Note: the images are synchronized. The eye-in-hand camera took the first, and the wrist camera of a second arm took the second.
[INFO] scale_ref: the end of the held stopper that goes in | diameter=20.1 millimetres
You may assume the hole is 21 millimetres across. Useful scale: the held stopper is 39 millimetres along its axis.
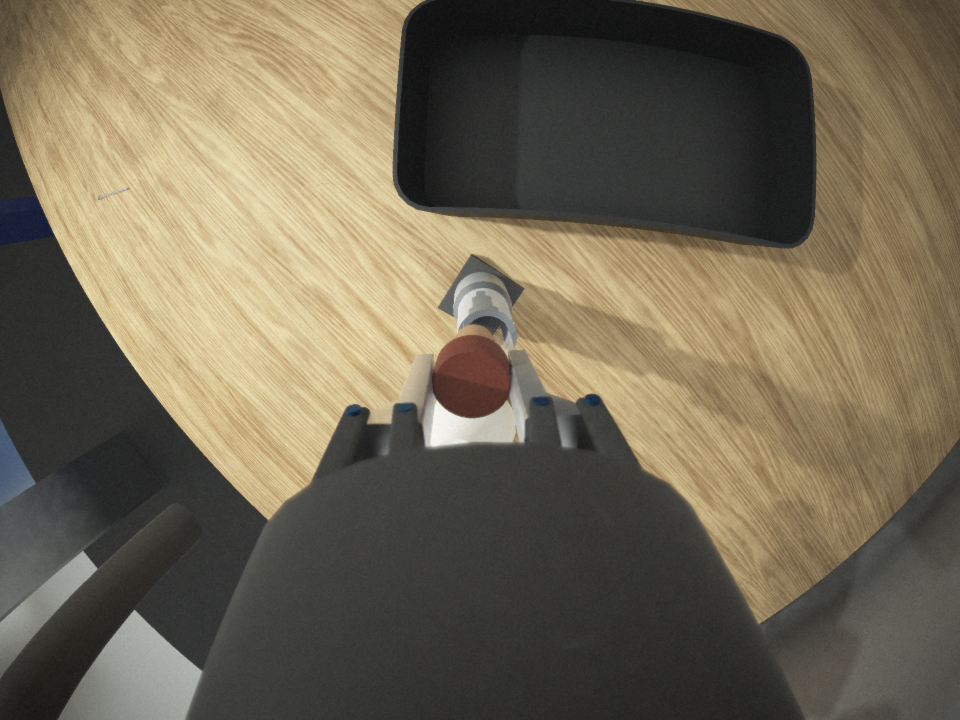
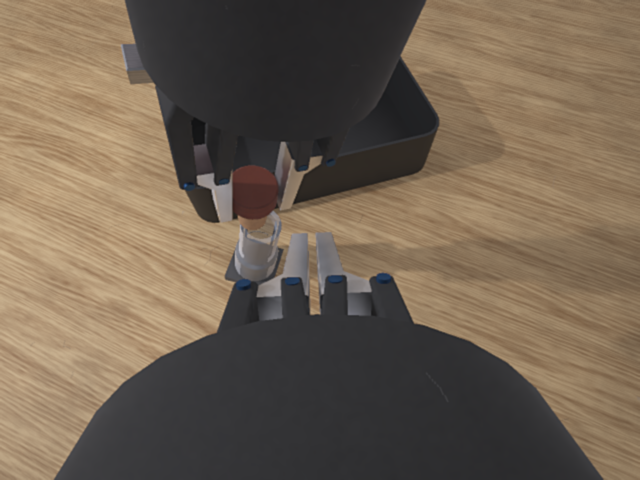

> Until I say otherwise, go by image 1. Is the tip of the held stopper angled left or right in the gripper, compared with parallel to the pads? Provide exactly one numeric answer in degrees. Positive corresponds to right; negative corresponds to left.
3.0
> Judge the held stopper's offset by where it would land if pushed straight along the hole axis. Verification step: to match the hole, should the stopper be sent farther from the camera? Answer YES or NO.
YES
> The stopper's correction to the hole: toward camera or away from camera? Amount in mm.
Away from camera, 1.8 mm.
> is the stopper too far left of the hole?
yes
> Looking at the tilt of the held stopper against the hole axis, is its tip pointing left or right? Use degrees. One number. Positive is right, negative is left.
3.0
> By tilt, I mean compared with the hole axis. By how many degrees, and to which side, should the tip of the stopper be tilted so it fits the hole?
3.0° to the left
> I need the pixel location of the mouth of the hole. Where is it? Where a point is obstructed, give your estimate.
(487, 337)
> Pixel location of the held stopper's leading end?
(474, 343)
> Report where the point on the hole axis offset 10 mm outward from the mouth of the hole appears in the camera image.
(488, 346)
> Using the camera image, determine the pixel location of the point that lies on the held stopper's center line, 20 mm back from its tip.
(472, 363)
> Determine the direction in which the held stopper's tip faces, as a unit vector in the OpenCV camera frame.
[0.01, -0.42, 0.91]
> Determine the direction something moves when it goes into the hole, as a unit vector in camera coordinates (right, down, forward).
[-0.04, -0.41, 0.91]
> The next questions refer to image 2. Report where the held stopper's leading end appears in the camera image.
(252, 217)
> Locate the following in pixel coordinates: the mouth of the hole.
(261, 224)
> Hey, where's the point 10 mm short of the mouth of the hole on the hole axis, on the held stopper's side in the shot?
(262, 217)
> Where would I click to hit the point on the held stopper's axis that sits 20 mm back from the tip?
(252, 202)
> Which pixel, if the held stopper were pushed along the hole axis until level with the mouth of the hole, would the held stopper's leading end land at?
(251, 224)
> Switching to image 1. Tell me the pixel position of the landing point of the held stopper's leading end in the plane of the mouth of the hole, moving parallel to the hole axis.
(473, 335)
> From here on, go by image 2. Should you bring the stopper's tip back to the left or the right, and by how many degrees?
The left, 2.4°
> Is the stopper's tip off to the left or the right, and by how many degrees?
The right, 2.4°
